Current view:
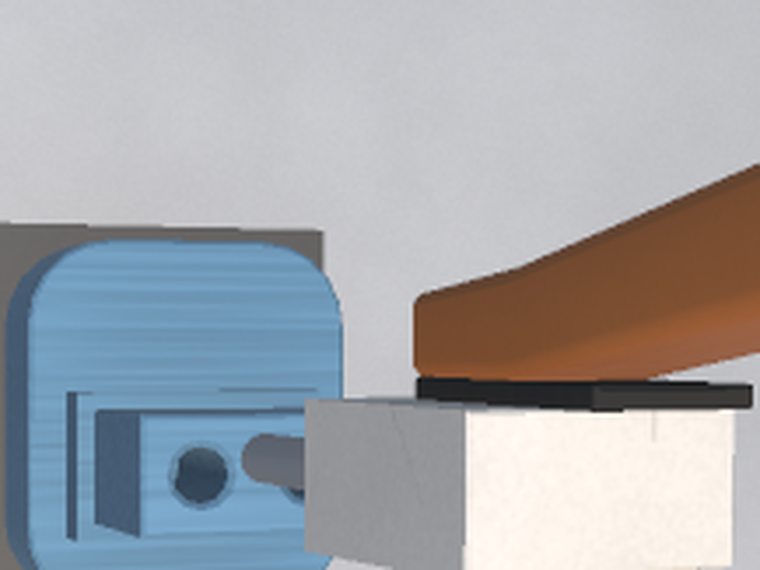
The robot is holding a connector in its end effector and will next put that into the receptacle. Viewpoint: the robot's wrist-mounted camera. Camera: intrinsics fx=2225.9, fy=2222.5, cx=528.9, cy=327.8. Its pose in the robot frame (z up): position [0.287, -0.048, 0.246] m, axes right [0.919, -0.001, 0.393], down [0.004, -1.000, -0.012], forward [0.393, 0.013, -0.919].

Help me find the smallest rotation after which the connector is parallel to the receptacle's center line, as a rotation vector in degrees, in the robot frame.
[-1, -9, 0]

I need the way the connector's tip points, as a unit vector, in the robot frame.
[-0.15, 0.02, -0.99]

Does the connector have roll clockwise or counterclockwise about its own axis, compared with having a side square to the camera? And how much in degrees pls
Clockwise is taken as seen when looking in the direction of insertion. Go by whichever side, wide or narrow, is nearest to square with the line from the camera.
8 deg counterclockwise

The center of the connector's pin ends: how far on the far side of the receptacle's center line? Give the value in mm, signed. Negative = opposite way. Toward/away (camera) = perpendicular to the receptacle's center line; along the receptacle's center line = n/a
-1.2

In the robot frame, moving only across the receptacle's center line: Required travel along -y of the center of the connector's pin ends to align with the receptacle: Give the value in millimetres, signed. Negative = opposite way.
2.9

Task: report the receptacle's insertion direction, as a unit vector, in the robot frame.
[0.00, 0.00, -1.00]

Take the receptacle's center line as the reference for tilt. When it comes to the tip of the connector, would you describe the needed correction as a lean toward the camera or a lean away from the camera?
Away
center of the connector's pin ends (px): (320, 456)
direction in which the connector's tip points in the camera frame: [-0.53, -0.01, 0.85]
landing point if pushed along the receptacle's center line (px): (250, 447)
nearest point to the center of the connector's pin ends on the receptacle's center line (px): (327, 486)
